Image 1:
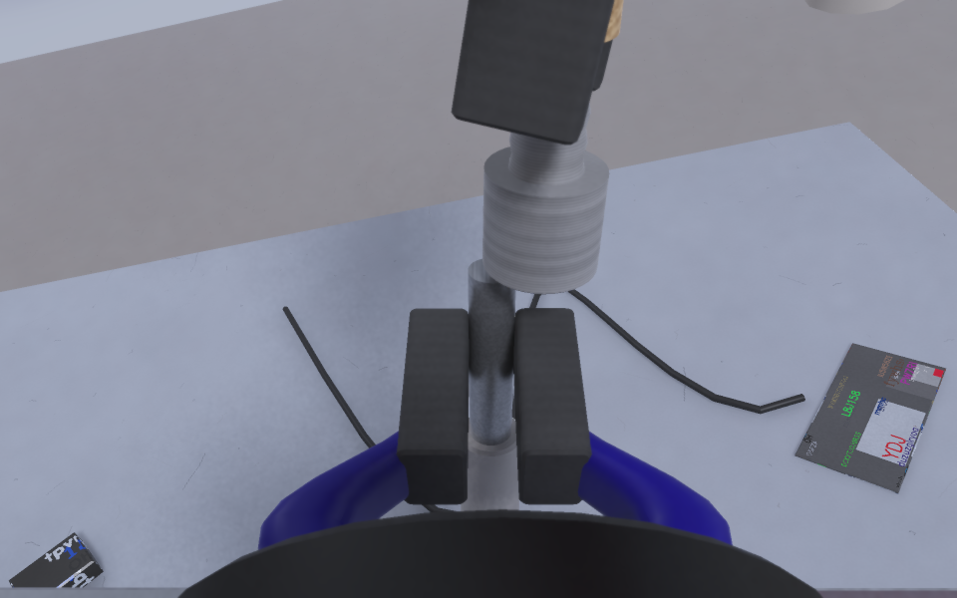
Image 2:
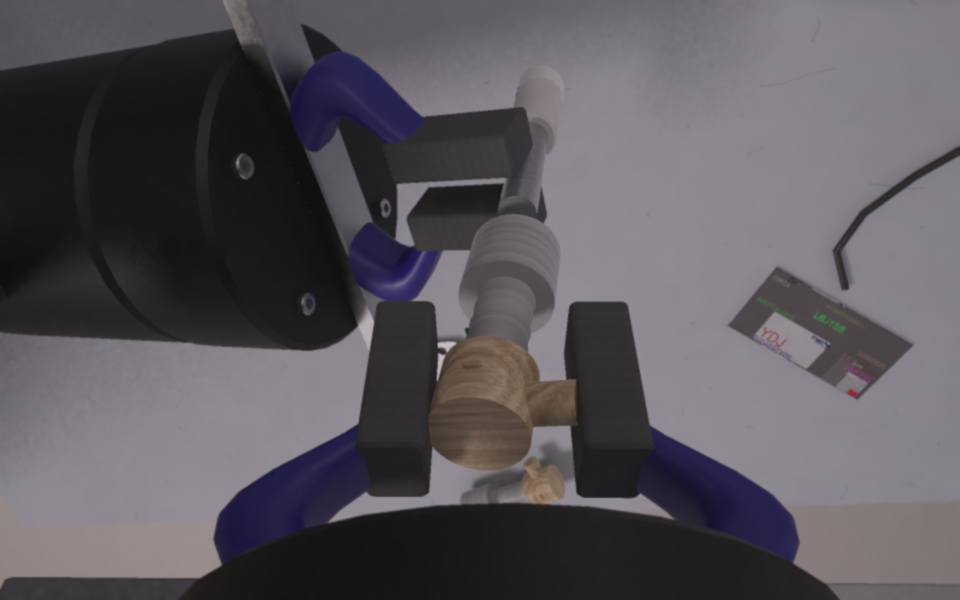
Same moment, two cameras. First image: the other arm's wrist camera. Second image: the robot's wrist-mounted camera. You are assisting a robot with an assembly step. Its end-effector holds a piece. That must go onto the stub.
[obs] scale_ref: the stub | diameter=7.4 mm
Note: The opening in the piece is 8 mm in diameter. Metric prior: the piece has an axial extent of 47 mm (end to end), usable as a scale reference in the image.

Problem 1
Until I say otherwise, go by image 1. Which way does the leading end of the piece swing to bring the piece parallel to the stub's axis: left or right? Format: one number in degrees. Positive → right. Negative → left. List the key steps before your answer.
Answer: Leading end at (539, 262)
10 mm back along its center line: (543, 202)
If it were straight, that would be at (542, 201)
The difference has a component of 1.0 px right
At about 7.11 px/mm, that's 1.0 / 7.11 = 0.1 mm
Its tail end leans asin(0.1 / 10) = 1° that way, so its leading end points left
Answer: 1

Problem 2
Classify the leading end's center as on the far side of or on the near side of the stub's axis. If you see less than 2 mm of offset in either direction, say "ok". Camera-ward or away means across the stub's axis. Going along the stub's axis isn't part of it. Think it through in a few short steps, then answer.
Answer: Image 1: leading end at (539, 262), stub at (492, 270)
Image 2: leading end at (516, 251), stub at (517, 213)
Let g be the gap along the axis, d the offset away from image 1's camera, and s the offset to the right in image 1
s ≈ 7.1 mm
In image 1 it looks 1.2 mm out along the axis: 0.85 g + 0.53 d - 0.02 s = 1.2
In image 2 it looks 1.2 mm across the axis (right is positive): 0.95 d + 0.3 s = 1.2
Solving: g = 2.2 mm, d = -1.0 mm
Answer: ok

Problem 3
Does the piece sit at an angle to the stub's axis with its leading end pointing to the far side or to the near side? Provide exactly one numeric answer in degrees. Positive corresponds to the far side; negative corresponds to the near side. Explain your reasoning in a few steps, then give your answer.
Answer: If it were straight, the piece would be seen about 59° from end-on
It's seen about 58° from end-on
Its tail end leans 59 - 58 = 1° to the near side, so its leading end points to the far side
Answer: 1
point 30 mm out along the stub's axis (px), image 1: (494, 72)
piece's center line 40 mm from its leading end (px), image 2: (484, 402)
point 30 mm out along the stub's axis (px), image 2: (498, 310)
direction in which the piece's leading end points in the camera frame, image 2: [0.16, -0.61, 0.78]
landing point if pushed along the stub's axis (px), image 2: (517, 245)
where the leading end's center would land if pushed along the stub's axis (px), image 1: (539, 275)

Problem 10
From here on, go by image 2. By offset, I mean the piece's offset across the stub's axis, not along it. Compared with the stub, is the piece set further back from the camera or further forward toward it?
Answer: Further back

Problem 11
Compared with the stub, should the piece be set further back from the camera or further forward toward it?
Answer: Further forward

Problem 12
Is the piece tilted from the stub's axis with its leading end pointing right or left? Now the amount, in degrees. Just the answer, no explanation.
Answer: right, 1°
